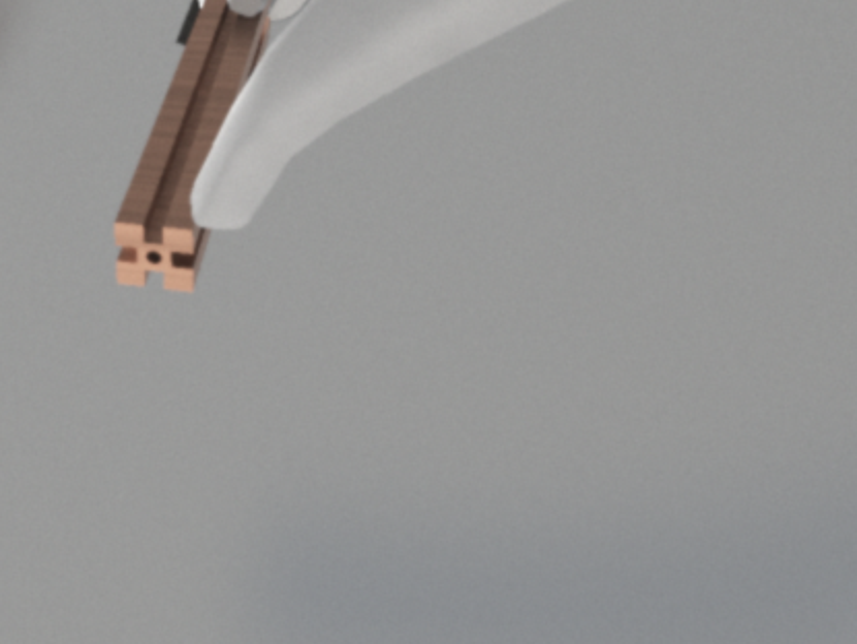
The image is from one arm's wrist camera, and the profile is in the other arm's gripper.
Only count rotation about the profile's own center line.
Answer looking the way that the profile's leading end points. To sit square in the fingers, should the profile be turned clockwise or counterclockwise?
counterclockwise
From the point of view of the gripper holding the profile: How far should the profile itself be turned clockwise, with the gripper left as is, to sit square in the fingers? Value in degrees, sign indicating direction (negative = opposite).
-20
